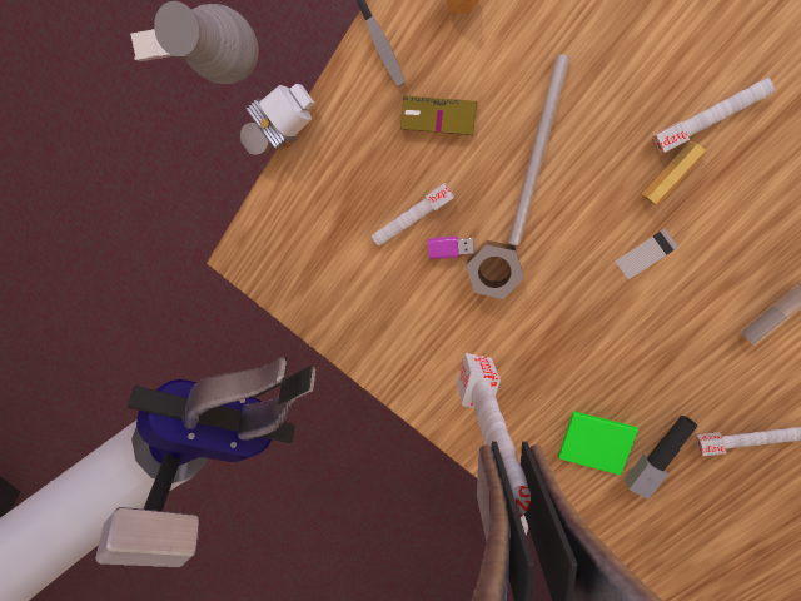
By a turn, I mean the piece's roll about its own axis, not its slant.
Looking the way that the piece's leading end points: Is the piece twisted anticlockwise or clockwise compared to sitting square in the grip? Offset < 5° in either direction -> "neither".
Clockwise
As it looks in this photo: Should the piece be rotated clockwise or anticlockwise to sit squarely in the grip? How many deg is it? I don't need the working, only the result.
Anticlockwise, 13°
